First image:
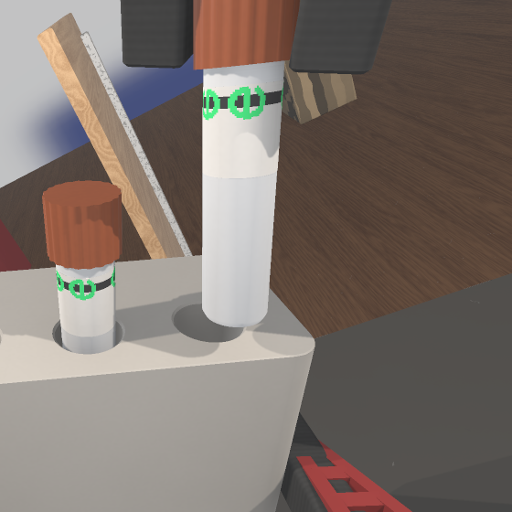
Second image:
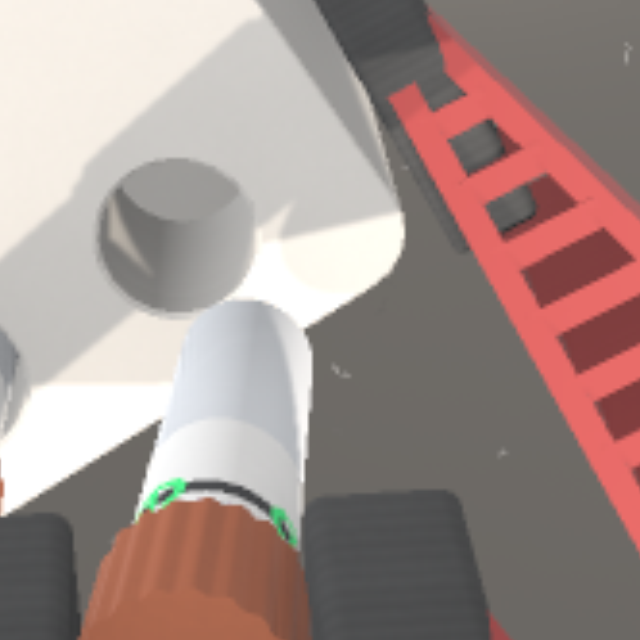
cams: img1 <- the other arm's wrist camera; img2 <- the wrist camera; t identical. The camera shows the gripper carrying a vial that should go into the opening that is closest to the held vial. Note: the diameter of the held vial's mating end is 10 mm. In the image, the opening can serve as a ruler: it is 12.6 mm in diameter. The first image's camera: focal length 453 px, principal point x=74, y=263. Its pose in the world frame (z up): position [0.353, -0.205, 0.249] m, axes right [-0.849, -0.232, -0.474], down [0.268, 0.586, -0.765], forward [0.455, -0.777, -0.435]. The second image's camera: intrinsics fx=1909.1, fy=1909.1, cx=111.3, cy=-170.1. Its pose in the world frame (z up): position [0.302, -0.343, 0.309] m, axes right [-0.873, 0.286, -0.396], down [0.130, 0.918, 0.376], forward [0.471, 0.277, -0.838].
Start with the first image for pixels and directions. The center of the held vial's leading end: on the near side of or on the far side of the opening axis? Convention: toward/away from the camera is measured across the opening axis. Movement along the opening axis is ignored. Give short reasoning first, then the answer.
The first image: leading end at x=233, y=312, opening at x=208, y=320
The second image: leading end at x=247, y=357, opening at x=177, y=239
Let g be the gap along the axis, d the offset away from the first image's camera, and s the offset to the right in the first image
s ≈ 4.0 mm
In the first image it looks 1.7 mm out along the axis: 0.83 g + 0.56 d - 0.02 s = 1.7
In the second image it looks 8.5 mm out along the axis: 0.36 g - 0.91 d - 0.21 s = 8.5
Solving: g = 7.2 mm, d = -7.4 mm
Answer: Near side

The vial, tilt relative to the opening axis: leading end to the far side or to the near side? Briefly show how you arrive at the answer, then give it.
Leading end at x=233, y=312
30 mm back along its center line: x=240, y=120
If it were straight, that would be at x=258, y=122
The difference has a component of 3.0 px to the far side
At about 1.47 px/mm, that's 3.0 / 1.47 = 2.0 mm
Its rear end leans asin(2.0 / 30) = 4° that way, so its leading end points to the near side
Answer: Near side

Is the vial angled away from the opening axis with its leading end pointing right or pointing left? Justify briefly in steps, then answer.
Leading end at x=233, y=312
30 mm back along its center line: x=240, y=120
If it were straight, that would be at x=258, y=122
The difference has a component of 17.7 px left
At about 7.93 px/mm, that's 17.7 / 7.93 = 2.2 mm
Its rear end leans asin(2.2 / 30) = 4° that way, so its leading end points right
Answer: Right
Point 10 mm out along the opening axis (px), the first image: x=213, y=273
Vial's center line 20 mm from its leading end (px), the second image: x=227, y=472
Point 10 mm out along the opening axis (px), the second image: x=175, y=289
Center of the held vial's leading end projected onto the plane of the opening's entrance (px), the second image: x=245, y=319
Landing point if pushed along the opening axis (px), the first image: x=229, y=348
